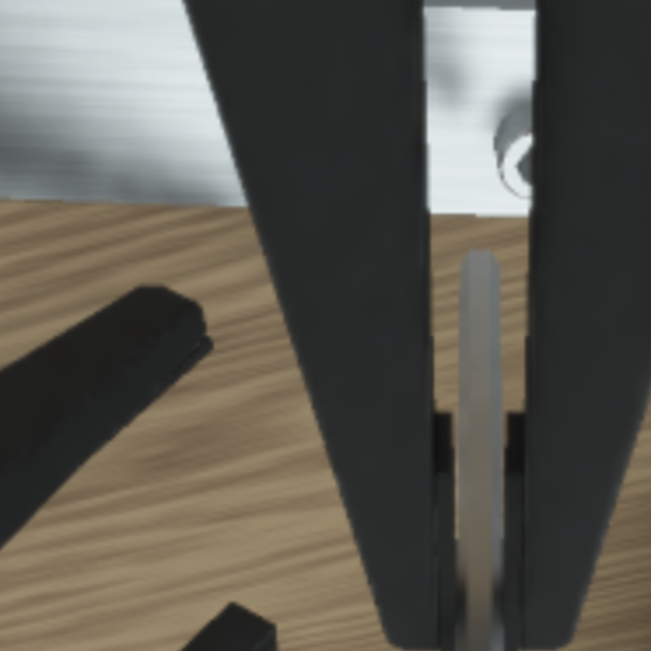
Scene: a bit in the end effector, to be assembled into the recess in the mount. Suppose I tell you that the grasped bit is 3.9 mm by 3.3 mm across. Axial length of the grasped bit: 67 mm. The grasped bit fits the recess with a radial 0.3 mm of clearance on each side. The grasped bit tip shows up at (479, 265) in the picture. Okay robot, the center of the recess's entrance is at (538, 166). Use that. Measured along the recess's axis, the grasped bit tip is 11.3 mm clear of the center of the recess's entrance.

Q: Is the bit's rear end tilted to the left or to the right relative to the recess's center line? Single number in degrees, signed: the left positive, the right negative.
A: 5
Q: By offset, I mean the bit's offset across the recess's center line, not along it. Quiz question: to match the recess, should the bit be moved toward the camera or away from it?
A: Toward it
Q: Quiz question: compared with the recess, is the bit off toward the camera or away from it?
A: Away from it
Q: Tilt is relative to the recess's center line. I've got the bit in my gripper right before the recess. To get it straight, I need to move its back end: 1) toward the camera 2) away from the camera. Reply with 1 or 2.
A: 2
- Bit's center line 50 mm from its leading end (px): (479, 601)
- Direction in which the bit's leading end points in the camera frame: [0.00, -0.72, 0.70]
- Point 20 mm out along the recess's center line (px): (562, 282)
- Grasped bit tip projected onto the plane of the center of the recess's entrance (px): (469, 201)
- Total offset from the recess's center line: 8 mm
